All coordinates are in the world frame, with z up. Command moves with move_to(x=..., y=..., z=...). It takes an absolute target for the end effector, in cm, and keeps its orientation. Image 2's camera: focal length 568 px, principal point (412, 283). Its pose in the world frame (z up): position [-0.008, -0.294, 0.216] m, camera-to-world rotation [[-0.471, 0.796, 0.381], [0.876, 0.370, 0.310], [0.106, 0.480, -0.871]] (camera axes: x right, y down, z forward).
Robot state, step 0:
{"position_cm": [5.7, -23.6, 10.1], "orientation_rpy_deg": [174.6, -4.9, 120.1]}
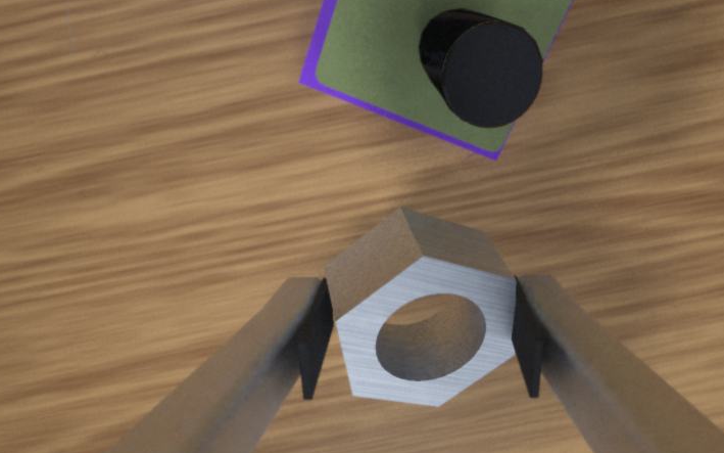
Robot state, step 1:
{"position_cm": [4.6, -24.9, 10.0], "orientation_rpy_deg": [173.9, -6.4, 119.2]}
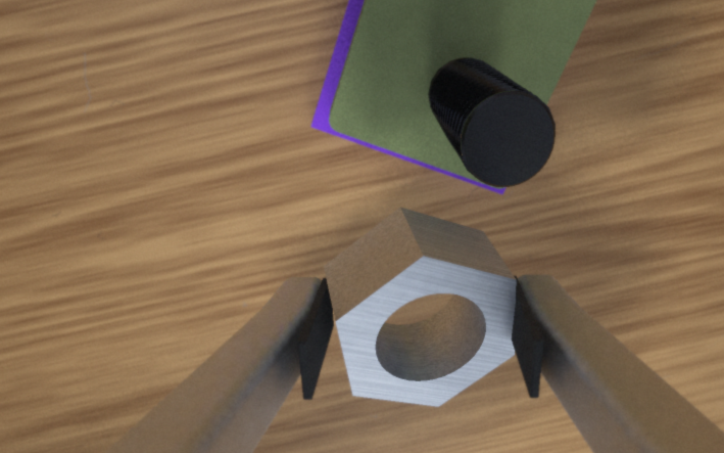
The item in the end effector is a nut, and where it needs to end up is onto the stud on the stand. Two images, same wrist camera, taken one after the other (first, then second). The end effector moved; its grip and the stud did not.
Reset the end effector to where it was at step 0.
move_to(x=5.7, y=-23.6, z=10.1)
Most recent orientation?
[173.9, -6.4, 119.2]
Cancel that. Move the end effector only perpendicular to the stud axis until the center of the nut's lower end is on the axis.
move_to(x=0.6, y=-24.2, z=10.0)
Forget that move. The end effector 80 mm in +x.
move_to(x=12.6, y=-24.9, z=10.0)
